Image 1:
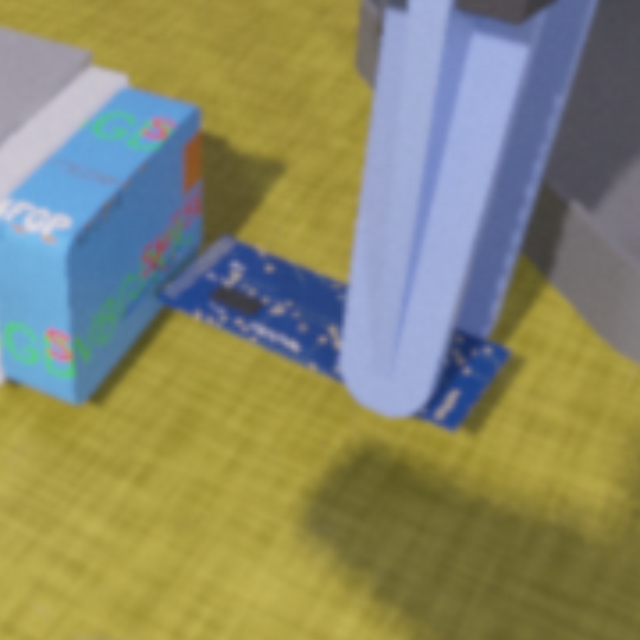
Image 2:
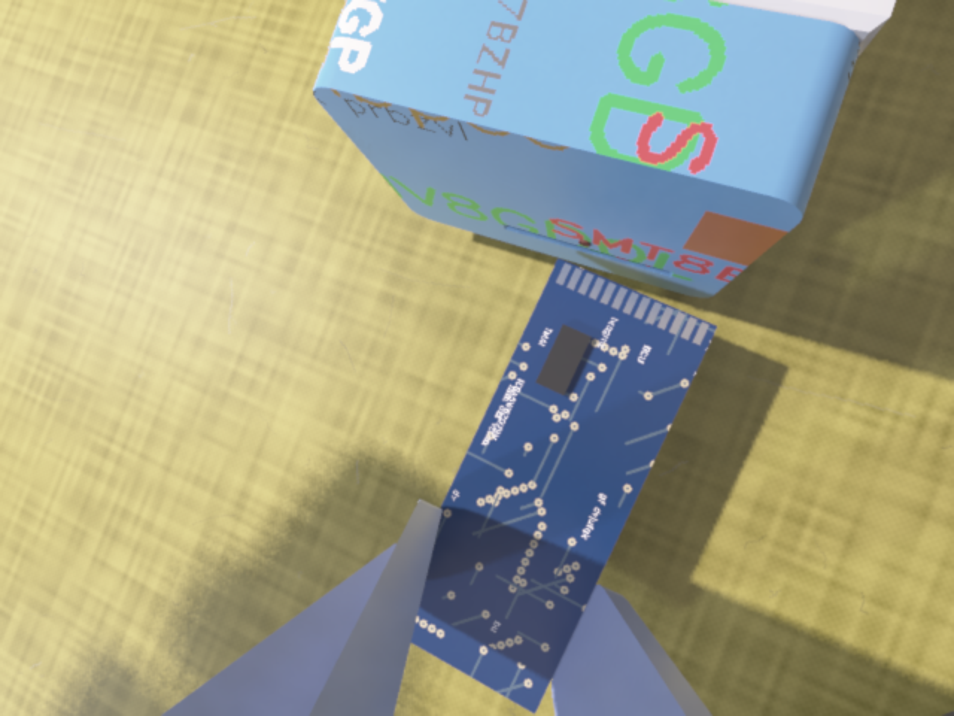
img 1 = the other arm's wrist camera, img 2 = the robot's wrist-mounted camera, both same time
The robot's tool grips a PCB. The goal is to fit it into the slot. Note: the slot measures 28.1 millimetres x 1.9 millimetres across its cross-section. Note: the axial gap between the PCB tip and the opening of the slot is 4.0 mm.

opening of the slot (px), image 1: (154, 281)
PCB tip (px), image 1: (191, 266)
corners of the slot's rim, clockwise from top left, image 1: (184, 242), (184, 249), (123, 322), (123, 315)
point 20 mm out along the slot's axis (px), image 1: (237, 309)
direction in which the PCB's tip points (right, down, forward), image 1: [-0.80, -0.31, 0.52]
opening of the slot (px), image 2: (585, 249)
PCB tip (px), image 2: (635, 291)
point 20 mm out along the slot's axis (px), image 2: (545, 362)
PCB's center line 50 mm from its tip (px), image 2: (506, 565)
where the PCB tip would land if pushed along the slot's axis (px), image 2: (643, 269)
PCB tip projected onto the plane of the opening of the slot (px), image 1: (175, 261)
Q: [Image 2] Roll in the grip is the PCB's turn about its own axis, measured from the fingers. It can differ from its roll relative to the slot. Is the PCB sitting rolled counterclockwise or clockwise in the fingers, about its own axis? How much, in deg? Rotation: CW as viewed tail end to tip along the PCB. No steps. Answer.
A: counterclockwise, 8 deg
